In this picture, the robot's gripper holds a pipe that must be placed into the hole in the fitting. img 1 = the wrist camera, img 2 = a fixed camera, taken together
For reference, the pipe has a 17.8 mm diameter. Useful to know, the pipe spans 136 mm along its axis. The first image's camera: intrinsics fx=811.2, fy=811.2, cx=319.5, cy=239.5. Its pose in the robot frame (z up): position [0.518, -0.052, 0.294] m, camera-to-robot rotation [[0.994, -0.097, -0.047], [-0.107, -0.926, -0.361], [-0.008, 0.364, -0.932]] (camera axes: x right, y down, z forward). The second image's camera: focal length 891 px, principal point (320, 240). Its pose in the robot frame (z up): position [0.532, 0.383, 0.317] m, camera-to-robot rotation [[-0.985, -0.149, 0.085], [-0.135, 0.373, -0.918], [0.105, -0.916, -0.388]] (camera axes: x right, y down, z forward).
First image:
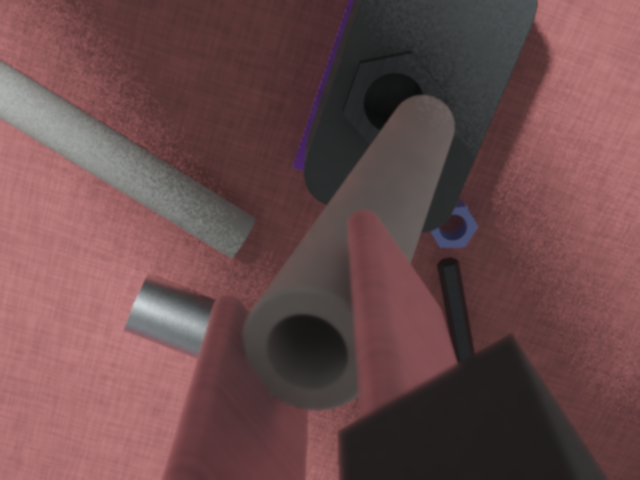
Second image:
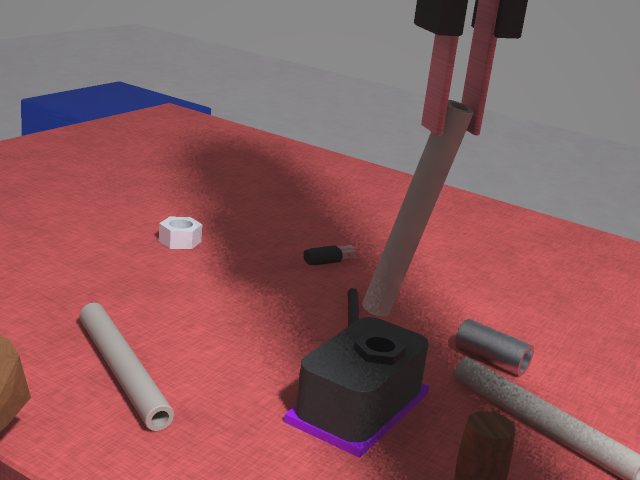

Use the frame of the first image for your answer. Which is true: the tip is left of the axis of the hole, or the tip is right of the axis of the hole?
right
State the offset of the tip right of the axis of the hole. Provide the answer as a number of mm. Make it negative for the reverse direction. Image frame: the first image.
6
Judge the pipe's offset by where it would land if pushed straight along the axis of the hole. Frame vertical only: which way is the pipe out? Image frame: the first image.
Toward the bottom
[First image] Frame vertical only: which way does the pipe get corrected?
Toward the top
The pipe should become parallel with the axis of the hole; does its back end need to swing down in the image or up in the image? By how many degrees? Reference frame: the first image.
down, 1°
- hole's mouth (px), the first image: (394, 103)
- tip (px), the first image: (422, 126)
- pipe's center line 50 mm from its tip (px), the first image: (398, 174)
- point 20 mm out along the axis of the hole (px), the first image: (399, 118)
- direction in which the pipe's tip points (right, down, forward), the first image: [0.22, -0.34, 0.91]
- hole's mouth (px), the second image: (380, 344)
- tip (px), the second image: (375, 307)
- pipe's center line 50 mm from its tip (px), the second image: (404, 238)
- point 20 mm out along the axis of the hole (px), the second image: (384, 316)
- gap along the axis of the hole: 23 mm
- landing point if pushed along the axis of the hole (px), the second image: (371, 341)
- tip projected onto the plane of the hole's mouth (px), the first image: (414, 109)
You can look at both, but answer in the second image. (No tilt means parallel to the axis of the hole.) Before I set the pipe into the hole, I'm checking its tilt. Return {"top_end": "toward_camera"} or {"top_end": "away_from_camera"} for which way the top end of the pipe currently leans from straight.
{"top_end": "toward_camera"}
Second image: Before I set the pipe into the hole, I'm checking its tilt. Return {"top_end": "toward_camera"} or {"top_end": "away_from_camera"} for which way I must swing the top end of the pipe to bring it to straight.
{"top_end": "away_from_camera"}
